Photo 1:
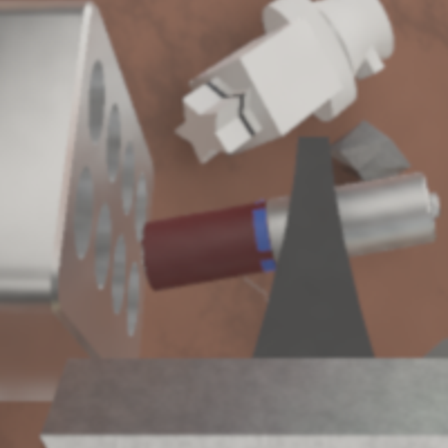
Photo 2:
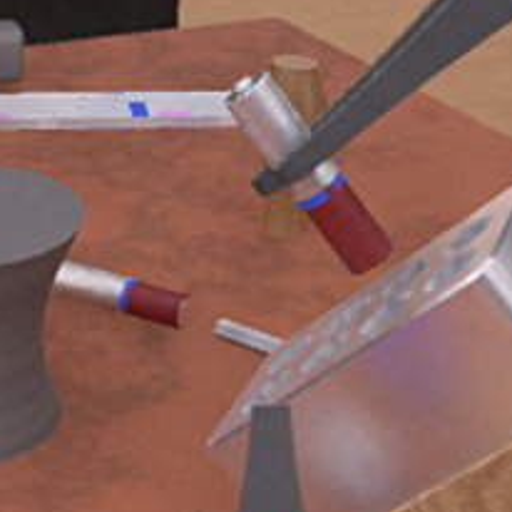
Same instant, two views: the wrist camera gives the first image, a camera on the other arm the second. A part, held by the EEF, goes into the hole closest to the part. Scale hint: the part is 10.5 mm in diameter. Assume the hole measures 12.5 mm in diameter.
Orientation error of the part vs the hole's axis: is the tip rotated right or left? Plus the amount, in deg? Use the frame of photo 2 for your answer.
Left, 3°
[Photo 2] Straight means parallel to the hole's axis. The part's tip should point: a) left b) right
b
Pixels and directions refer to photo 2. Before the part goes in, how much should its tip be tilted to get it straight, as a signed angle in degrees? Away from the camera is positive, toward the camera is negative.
-11°
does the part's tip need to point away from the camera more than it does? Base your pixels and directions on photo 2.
no
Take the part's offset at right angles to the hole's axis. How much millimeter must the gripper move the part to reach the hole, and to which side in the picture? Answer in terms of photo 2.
3 mm to the right
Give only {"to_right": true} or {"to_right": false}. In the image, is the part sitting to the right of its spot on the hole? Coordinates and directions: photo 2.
{"to_right": false}
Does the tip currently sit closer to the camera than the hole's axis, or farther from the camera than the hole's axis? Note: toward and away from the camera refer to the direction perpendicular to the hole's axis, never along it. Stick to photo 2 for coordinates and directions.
Farther
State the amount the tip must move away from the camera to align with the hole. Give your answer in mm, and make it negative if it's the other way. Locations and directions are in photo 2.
-2
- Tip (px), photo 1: (149, 256)
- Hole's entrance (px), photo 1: (103, 245)
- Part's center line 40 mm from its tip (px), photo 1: (404, 210)
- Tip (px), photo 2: (372, 259)
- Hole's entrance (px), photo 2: (406, 276)
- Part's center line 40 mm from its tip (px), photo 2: (256, 103)
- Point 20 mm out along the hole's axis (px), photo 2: (343, 199)
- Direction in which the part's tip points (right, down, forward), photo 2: [0.58, 0.79, 0.21]
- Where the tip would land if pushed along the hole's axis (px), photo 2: (392, 284)
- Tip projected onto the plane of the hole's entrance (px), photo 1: (106, 256)
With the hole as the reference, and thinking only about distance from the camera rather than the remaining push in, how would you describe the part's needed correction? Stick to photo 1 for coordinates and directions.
Closer to the camera
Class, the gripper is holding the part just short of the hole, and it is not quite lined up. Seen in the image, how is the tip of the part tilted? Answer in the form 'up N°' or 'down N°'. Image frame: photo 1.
down 10°
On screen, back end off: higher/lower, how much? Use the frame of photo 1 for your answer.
Higher, 10°
